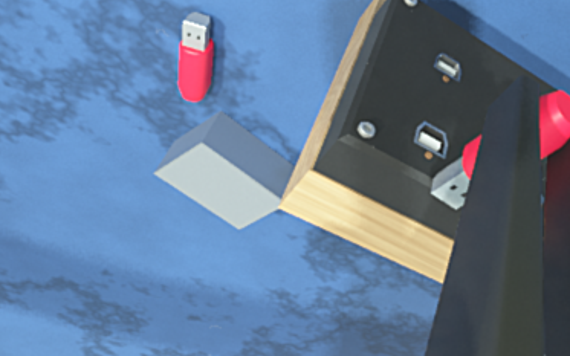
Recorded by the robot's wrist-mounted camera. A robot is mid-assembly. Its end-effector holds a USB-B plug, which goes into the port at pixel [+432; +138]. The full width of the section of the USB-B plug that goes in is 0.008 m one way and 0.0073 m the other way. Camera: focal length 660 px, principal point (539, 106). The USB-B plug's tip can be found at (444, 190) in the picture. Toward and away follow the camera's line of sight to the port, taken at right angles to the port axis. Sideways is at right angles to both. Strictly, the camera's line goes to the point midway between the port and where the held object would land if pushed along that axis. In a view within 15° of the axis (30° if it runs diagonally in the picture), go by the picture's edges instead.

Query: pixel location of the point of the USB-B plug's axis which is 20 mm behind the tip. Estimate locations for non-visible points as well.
(503, 151)

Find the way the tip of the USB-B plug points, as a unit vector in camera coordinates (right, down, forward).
[-0.73, 0.50, 0.46]

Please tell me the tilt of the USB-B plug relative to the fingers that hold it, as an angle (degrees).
90 degrees

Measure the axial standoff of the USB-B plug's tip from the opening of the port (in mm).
11.2 mm

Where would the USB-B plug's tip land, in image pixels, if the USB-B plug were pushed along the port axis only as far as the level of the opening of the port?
(420, 212)

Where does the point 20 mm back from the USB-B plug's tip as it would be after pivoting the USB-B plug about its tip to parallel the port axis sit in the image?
(493, 145)

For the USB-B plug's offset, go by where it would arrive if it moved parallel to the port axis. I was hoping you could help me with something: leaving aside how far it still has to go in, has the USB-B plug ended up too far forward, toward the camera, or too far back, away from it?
forward

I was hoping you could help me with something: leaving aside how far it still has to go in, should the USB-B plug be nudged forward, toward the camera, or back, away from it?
back

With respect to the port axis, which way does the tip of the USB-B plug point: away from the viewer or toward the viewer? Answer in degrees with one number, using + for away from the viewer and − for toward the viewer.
-4

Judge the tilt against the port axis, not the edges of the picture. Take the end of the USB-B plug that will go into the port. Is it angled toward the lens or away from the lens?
Toward the lens

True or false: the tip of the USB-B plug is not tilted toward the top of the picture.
False

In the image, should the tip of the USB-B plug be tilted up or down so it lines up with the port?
down
